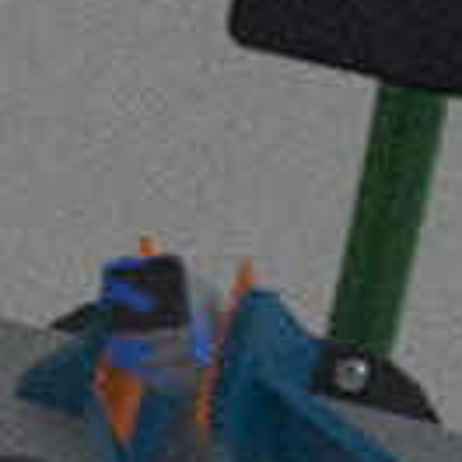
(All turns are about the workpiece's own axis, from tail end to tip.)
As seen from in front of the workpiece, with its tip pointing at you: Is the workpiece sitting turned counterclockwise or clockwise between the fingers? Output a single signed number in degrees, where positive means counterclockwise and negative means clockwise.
19.8

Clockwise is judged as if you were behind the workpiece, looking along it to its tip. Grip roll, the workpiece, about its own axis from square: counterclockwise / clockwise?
Clockwise
